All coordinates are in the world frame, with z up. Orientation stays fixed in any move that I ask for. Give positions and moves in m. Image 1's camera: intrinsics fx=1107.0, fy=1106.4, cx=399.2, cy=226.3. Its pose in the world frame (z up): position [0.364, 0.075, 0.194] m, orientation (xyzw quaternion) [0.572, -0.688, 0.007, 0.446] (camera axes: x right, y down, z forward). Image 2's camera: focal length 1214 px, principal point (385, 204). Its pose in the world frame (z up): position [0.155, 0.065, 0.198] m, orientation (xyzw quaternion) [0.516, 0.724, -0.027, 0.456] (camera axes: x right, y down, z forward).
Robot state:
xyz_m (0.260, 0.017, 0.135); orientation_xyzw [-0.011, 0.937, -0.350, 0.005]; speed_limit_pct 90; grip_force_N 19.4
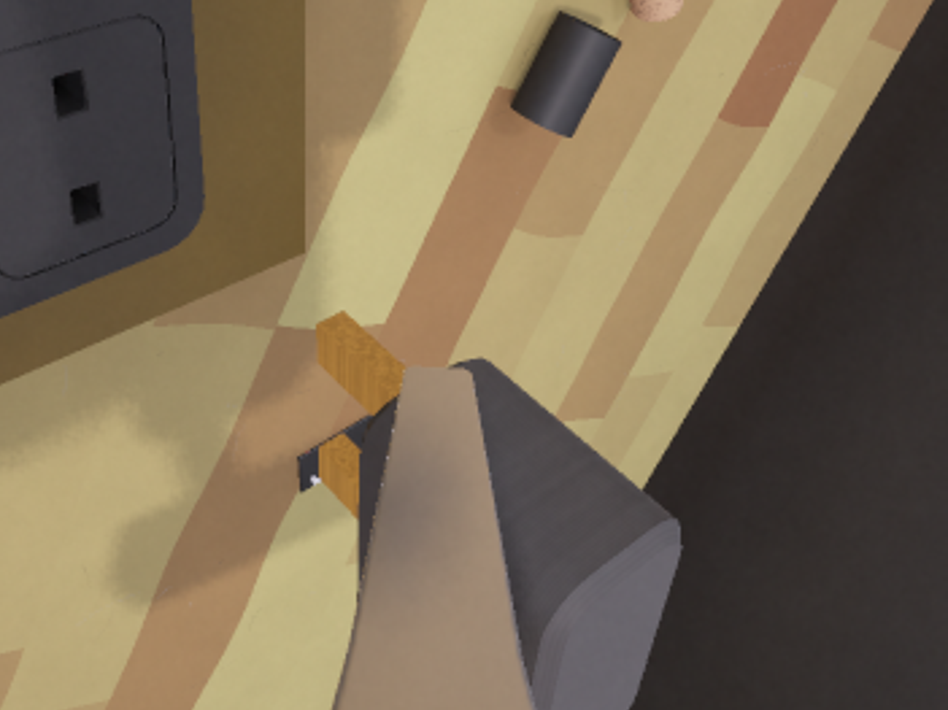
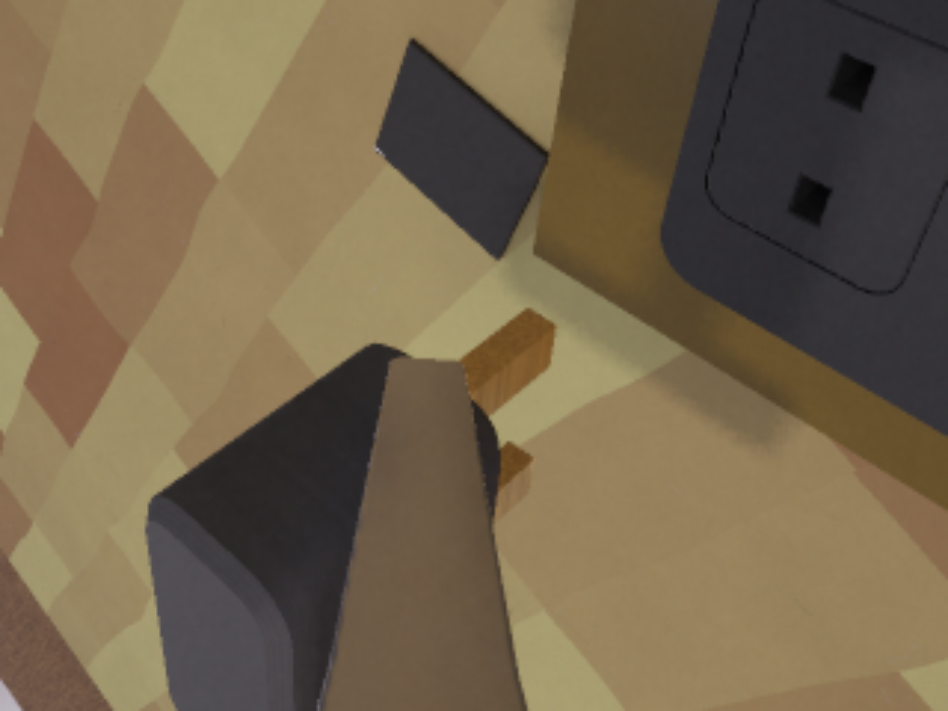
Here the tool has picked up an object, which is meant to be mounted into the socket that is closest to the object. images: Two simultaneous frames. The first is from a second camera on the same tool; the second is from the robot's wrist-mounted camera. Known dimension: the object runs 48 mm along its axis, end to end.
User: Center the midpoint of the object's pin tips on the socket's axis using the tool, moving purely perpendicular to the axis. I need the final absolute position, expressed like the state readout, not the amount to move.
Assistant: (0.258, 0.017, 0.135)
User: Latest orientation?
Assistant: [-0.011, 0.937, -0.350, 0.005]
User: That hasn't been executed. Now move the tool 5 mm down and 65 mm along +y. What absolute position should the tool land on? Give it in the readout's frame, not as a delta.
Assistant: (0.260, 0.082, 0.130)
